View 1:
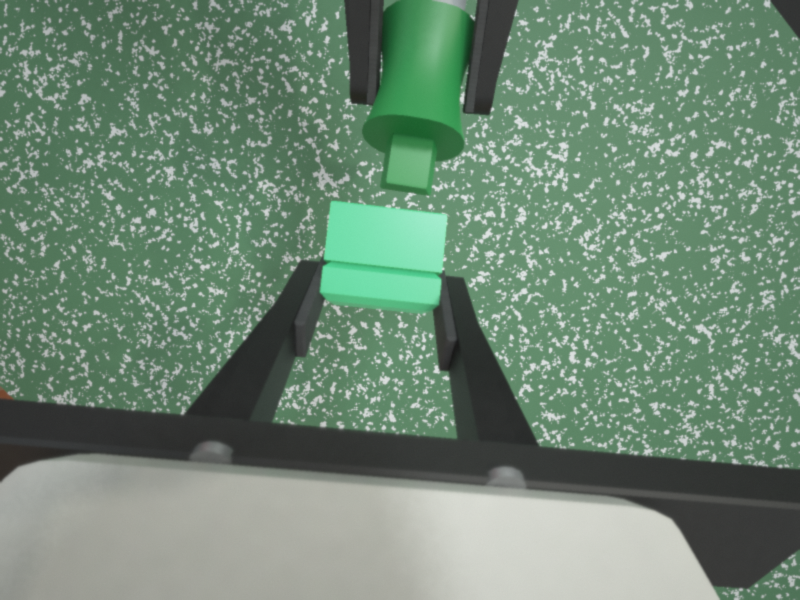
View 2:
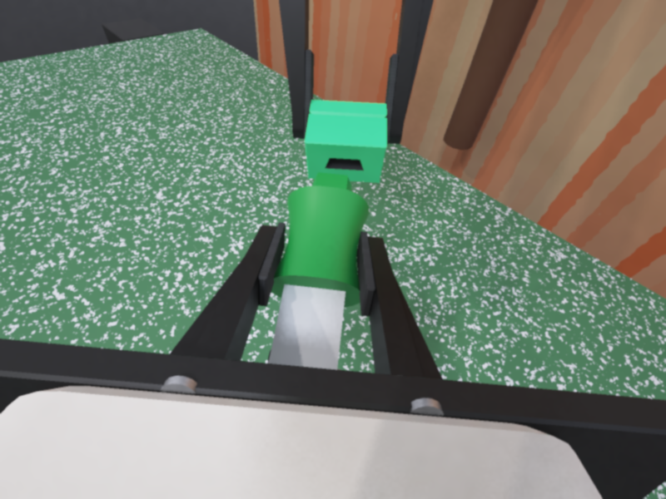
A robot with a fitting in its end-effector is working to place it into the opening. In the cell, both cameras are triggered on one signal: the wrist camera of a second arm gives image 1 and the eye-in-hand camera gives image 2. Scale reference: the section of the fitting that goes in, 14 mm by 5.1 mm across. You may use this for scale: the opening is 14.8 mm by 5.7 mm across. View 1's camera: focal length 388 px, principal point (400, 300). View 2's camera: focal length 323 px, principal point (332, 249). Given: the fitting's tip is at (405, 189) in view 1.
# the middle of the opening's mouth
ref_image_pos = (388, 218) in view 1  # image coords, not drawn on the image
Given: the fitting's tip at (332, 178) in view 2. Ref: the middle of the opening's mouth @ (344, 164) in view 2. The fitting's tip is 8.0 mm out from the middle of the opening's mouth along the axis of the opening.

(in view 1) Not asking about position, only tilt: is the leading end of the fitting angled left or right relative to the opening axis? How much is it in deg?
left, 2 degrees
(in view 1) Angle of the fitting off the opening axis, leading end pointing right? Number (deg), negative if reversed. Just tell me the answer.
-2
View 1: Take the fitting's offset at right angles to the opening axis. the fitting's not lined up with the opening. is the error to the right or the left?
to the right
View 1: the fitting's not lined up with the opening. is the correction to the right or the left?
to the left
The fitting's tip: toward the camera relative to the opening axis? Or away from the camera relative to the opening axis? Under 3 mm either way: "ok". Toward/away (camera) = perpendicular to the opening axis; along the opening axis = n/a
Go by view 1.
ok
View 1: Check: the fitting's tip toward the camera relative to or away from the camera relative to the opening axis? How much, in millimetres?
toward, 1.0 mm
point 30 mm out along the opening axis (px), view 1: (399, 110)
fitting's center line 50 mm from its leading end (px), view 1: (431, 14)
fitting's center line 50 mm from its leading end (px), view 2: (312, 314)
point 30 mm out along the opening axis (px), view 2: (339, 233)
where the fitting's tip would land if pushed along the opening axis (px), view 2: (334, 161)
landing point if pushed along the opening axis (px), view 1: (402, 218)
